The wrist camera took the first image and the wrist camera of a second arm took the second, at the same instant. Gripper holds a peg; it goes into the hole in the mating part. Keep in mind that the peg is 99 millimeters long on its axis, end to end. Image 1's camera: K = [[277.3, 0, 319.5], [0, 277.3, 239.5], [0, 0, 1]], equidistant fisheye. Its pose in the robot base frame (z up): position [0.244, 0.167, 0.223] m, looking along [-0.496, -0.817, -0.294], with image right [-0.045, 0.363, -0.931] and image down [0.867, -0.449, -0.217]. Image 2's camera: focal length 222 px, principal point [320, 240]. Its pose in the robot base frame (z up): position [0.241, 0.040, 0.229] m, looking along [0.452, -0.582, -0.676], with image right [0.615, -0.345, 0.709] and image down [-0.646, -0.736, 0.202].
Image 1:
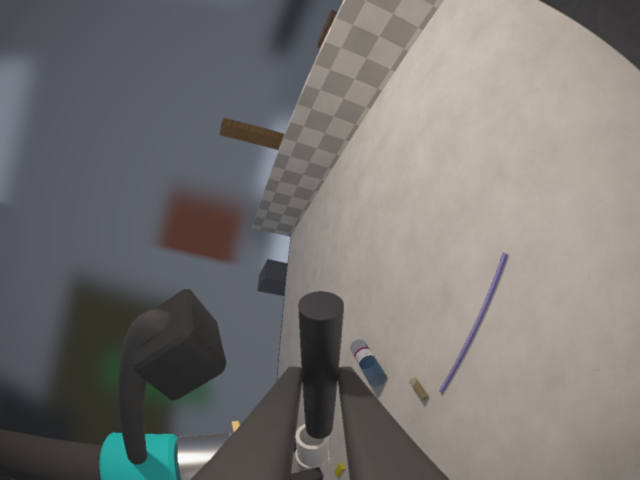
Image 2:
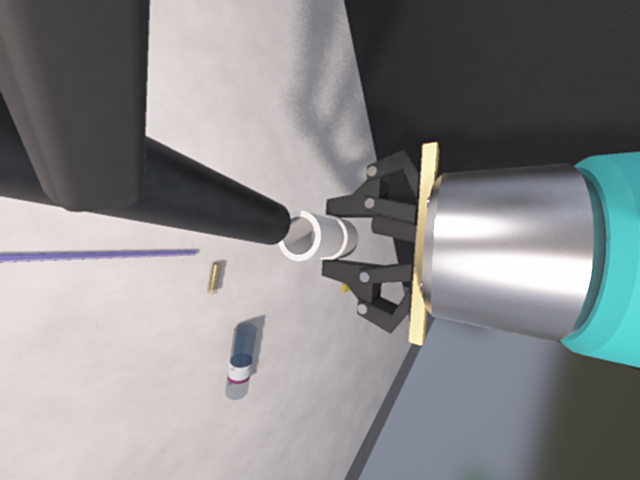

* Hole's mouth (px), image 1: [312, 435]
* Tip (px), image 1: [319, 427]
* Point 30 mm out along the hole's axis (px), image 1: [312, 410]
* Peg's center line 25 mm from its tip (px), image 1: [319, 408]
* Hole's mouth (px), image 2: [298, 235]
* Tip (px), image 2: [272, 223]
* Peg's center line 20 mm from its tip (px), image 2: [232, 210]
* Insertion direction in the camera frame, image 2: [0.44, 0.02, 0.90]
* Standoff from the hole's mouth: 0.0147 m
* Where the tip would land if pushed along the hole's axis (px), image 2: [293, 226]
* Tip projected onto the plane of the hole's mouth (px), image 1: [318, 438]
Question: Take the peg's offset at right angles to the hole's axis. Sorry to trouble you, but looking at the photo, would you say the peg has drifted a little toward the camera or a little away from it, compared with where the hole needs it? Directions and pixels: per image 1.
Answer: toward
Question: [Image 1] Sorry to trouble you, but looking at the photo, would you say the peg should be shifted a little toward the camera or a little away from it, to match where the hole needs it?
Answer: away
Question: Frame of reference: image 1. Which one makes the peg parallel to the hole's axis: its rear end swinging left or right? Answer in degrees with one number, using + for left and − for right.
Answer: 0
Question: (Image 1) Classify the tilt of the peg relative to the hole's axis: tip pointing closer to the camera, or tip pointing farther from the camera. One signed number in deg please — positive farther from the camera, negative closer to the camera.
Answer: 7
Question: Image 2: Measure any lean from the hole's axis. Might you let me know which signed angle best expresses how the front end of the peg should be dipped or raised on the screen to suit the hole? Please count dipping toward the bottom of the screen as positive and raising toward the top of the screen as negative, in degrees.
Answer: -7°
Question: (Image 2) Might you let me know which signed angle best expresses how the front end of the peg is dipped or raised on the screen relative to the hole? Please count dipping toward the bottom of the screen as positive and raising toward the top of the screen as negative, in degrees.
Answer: +7°
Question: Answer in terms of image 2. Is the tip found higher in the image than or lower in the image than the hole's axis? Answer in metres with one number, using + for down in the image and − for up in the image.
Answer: -0.0038
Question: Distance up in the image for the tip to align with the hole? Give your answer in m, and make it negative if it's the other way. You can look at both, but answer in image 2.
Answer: -0.0038
